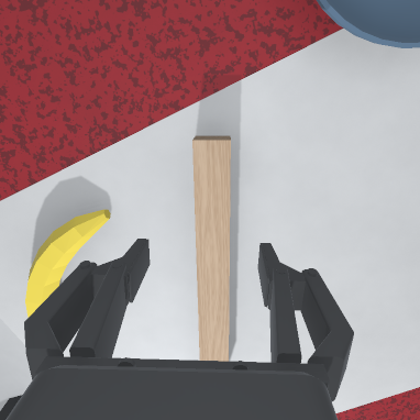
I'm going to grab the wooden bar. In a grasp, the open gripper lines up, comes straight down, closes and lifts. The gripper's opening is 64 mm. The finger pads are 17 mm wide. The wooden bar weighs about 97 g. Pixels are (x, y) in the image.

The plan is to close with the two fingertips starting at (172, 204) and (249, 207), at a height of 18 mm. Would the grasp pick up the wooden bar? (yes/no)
yes
